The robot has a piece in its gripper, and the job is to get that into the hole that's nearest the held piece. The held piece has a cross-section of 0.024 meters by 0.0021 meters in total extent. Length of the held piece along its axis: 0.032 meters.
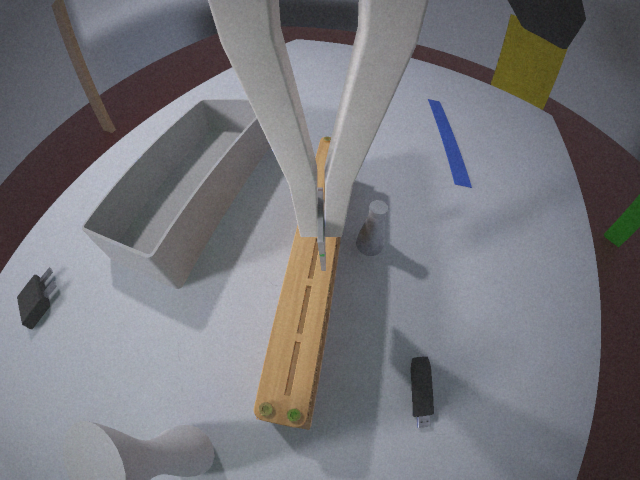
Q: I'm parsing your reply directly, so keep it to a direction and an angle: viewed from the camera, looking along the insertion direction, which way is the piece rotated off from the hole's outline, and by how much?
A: counterclockwise 8.8°

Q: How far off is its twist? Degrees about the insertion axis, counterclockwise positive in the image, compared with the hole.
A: +8.8

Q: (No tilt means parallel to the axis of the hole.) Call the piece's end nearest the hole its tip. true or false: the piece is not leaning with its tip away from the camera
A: false

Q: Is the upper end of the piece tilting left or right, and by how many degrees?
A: Left, 2.6 degrees

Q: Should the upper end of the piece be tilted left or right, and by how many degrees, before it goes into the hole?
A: Right, 2.6 degrees

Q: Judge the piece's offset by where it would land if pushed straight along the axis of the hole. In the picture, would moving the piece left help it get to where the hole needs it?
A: Yes

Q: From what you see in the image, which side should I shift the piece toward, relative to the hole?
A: The left

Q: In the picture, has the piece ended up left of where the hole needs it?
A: No
